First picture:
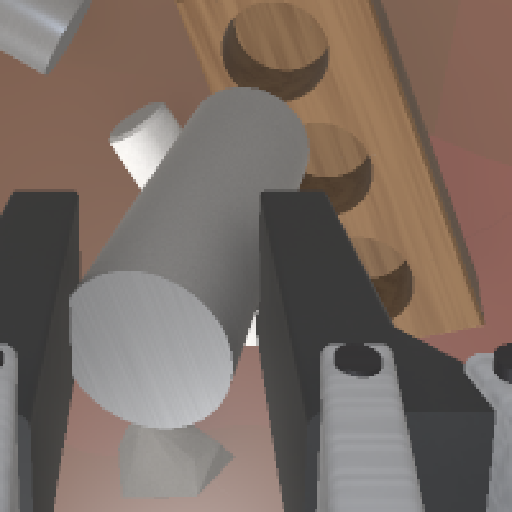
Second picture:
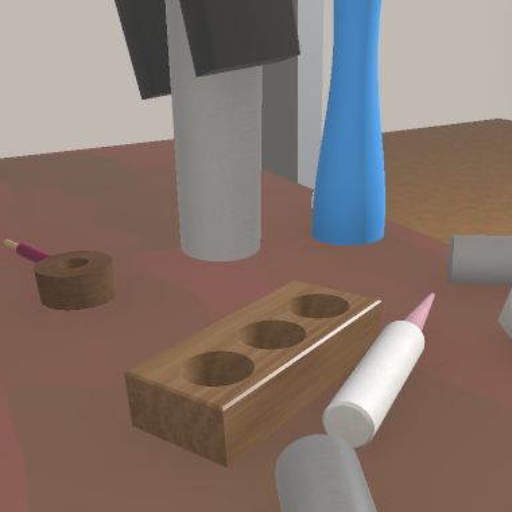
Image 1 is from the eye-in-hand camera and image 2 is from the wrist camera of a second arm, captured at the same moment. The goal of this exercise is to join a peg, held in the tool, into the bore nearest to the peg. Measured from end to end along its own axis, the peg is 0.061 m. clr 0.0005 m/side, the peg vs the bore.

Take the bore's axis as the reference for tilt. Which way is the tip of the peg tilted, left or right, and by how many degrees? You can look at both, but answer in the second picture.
Left, 2 degrees
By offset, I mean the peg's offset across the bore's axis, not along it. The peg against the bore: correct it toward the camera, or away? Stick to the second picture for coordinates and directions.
toward the camera
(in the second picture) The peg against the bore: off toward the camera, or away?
away
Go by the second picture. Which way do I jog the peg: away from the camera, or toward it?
toward
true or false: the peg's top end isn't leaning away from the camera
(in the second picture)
true
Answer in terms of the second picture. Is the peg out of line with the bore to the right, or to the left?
right
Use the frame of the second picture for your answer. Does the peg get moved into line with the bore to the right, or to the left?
left
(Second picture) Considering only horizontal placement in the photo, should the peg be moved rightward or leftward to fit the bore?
It should be moved leftward.
